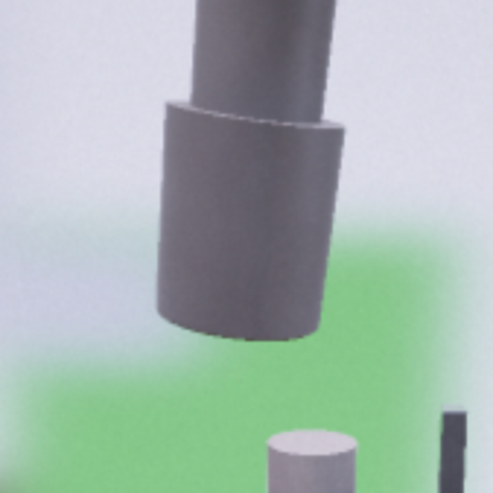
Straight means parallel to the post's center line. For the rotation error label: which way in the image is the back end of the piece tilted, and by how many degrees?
Right, 6°

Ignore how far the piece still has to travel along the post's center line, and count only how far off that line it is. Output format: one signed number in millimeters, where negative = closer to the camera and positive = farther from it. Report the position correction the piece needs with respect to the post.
-9.3

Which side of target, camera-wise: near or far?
Far.

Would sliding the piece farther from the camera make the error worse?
Yes

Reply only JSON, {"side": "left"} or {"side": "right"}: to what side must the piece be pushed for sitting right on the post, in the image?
{"side": "right"}

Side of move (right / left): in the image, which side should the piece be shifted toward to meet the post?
Right

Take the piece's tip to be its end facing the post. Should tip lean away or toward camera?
toward

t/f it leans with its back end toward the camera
true
